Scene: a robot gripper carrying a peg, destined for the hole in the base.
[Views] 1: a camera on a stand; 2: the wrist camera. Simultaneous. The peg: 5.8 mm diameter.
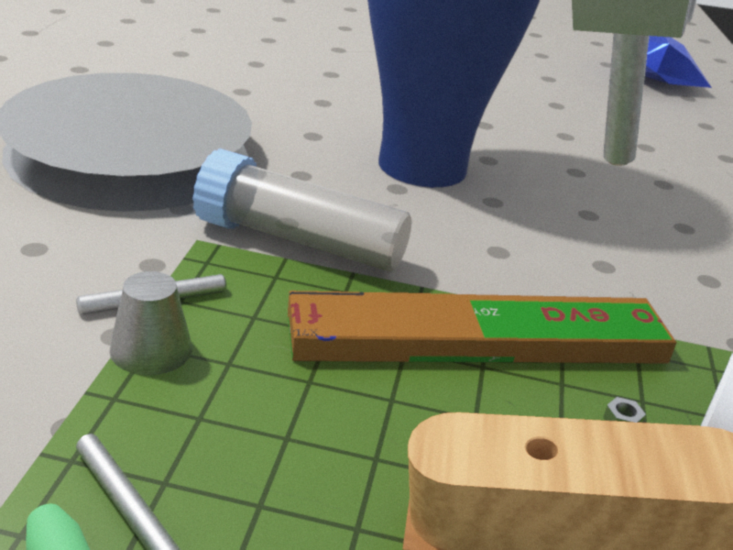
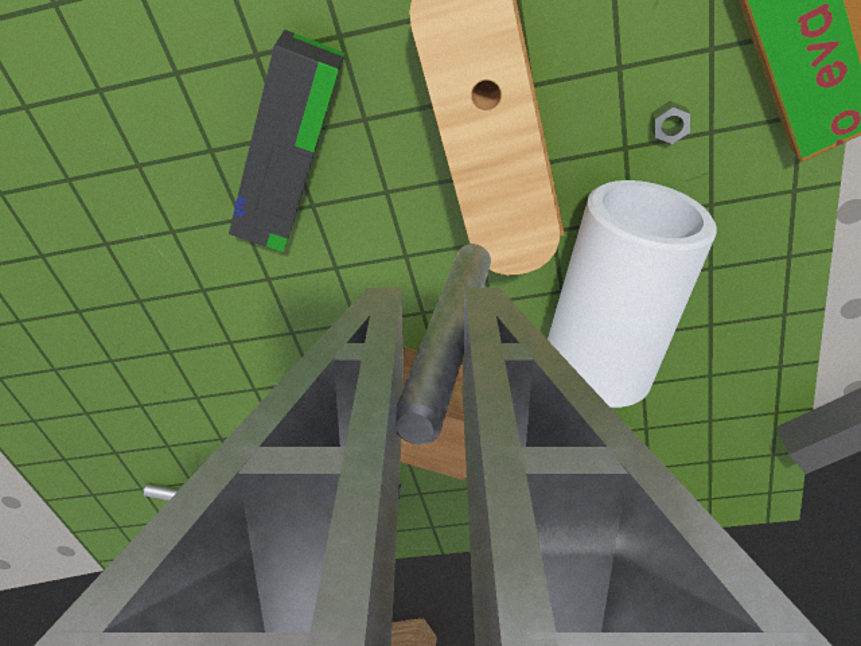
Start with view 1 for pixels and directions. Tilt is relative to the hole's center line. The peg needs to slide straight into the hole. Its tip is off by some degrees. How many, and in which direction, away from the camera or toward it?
5.9 degrees, away from the camera.
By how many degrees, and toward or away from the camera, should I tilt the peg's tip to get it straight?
5.9 degrees, toward the camera.
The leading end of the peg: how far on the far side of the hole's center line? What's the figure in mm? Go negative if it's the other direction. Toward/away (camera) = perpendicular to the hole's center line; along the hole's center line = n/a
-1
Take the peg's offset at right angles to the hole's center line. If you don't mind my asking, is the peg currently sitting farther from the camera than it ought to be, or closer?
closer
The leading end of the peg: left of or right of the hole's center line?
Right
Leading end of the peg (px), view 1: [618, 159]
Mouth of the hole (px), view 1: [542, 448]
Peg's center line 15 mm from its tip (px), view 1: [626, 85]
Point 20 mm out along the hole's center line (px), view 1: [547, 380]
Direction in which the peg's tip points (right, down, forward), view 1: [0.09, 0.79, 0.60]
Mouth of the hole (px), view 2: [486, 95]
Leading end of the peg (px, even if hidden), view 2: [474, 258]
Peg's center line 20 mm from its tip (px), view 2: [454, 315]
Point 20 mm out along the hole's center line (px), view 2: [483, 115]
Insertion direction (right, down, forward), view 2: [0.09, -0.49, 0.87]
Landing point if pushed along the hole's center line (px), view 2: [486, 135]
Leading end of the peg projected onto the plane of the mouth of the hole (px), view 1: [585, 457]
